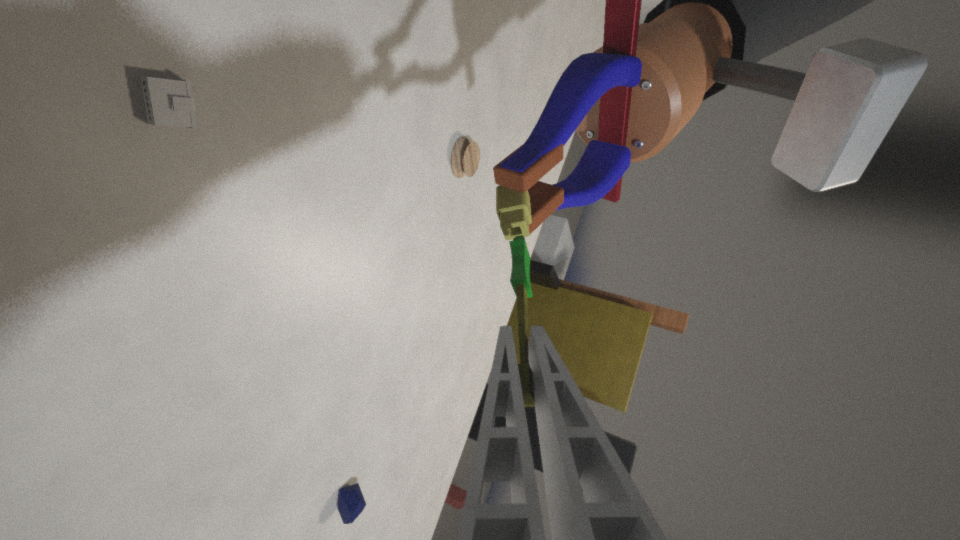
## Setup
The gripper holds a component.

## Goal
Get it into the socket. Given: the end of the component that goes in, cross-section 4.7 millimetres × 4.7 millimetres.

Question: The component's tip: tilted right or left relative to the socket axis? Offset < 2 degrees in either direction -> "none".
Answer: none

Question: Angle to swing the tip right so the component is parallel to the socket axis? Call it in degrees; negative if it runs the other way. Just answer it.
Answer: -0.9
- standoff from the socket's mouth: 7.9 mm

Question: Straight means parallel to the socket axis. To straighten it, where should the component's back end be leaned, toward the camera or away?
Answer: It should be leaned away from the camera.

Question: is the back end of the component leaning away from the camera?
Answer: no
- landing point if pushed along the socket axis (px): (518, 222)
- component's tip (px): (519, 237)

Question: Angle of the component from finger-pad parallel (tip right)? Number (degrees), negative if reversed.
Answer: 2.5
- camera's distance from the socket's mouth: 17.7 cm

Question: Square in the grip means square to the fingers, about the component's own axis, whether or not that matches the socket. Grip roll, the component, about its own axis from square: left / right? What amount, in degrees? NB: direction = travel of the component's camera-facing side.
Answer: Can't tell exactly from this view: probably between 29.0 degrees left and 6.0 degrees right. I'd look again from closer, or from another side.

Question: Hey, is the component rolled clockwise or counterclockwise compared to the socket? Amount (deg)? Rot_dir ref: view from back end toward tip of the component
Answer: Can't tell exactly from this view: probably between 12.0 degrees clockwise and 23.0 degrees counterclockwise. I'd look again from closer, or from another side.
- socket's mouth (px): (515, 231)

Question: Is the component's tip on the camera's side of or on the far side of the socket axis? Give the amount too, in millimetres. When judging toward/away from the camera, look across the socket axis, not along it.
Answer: camera's side, 5.7 mm
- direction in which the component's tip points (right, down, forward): [0.03, -0.81, 0.59]
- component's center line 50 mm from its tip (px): (523, 348)
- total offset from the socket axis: 5.9 mm
